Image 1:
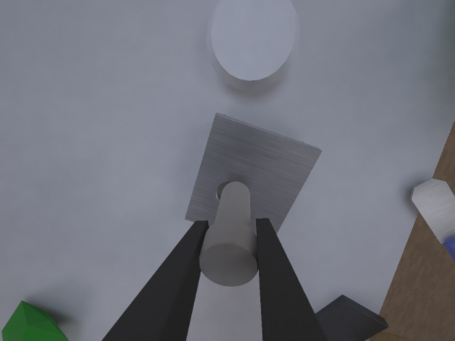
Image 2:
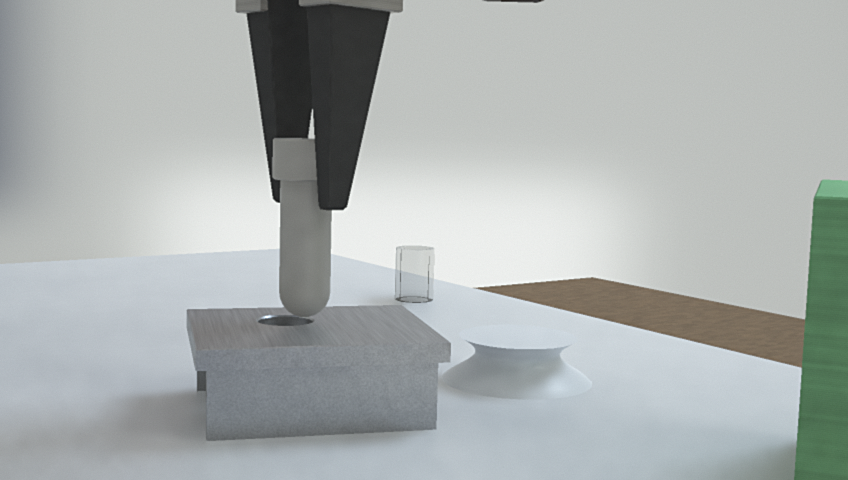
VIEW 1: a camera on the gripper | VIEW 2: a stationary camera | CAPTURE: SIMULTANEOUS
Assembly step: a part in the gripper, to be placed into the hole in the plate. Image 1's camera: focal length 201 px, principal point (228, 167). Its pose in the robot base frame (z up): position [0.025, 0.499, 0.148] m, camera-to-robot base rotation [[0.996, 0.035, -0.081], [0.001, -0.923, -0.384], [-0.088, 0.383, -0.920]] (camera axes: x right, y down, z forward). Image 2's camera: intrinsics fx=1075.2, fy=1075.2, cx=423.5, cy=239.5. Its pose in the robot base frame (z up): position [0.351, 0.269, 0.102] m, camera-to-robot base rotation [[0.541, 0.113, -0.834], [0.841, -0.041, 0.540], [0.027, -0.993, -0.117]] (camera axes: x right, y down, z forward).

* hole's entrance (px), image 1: (230, 194)
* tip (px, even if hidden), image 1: (236, 189)
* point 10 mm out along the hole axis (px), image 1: (229, 202)
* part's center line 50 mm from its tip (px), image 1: (230, 244)
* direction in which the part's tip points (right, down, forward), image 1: [0.09, -0.38, 0.92]
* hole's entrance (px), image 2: (285, 320)
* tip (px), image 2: (304, 316)
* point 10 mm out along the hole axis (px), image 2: (285, 291)
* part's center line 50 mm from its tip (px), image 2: (306, 172)
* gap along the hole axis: 2 mm
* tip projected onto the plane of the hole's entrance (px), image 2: (304, 321)
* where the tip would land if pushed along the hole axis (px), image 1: (236, 187)
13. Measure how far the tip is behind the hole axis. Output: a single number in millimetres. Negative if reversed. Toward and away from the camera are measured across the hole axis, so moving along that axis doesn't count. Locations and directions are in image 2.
-1
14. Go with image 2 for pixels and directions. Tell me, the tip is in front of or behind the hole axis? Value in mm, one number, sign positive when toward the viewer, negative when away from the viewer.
1
